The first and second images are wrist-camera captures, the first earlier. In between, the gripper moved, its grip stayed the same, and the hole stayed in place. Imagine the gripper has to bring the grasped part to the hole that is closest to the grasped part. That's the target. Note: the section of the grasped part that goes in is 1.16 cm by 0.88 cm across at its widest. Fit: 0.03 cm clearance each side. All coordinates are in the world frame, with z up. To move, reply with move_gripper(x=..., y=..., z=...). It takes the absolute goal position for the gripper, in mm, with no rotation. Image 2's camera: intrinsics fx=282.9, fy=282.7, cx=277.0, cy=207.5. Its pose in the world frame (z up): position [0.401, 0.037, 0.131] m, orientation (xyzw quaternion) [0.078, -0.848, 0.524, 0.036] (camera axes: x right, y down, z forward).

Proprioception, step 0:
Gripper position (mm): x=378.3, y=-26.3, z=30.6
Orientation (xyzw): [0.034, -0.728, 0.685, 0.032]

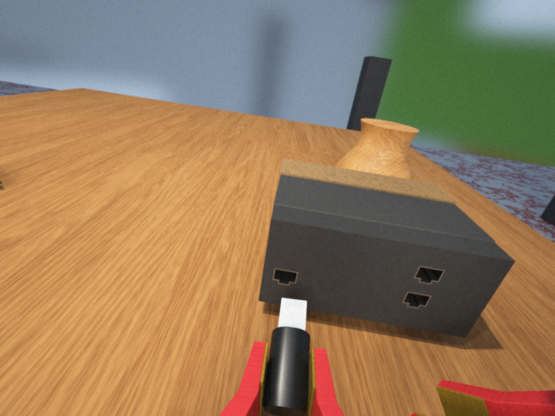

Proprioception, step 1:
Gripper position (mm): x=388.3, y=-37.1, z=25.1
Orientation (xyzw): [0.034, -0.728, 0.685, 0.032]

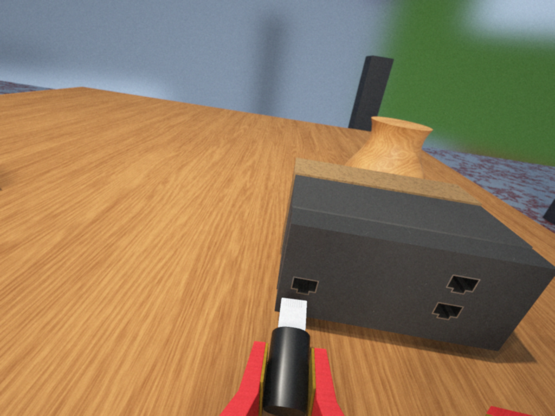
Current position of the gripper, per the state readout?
x=388.3, y=-37.1, z=25.1

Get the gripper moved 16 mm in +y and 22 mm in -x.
move_gripper(x=366.3, y=-21.1, z=25.1)
